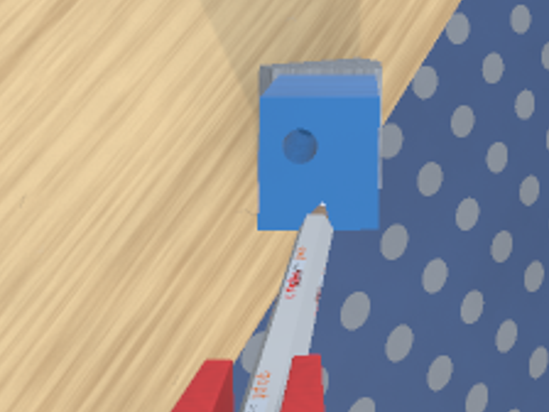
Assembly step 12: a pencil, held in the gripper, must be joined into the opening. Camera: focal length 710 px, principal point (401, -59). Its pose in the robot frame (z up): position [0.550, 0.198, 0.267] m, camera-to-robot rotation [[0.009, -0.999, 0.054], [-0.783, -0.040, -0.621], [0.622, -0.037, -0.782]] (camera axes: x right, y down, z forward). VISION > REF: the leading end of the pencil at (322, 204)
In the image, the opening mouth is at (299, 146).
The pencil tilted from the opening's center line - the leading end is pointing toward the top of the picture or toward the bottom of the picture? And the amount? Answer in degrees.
1° up

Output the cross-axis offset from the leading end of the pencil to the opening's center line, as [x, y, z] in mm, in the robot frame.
[12.2, 7.0, -4.9]

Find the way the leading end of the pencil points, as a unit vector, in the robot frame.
[0.03, -0.61, -0.80]

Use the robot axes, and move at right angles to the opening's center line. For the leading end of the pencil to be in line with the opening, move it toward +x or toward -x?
+x

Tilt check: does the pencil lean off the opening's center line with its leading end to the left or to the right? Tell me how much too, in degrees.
2° right

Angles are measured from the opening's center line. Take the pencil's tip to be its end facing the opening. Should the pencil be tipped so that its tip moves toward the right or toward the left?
Its tip should move toward the left.

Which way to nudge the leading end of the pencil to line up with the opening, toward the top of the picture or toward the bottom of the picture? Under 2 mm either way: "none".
Up
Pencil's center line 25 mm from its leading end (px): (313, 237)
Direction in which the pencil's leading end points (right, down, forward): [-0.02, 0.03, 1.00]

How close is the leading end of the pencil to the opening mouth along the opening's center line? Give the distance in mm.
Can't tell exactly when looking along the axis: roughly 0 to 25 mm. A look from the side would help.
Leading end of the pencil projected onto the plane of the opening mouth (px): (325, 184)
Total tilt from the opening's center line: 3°
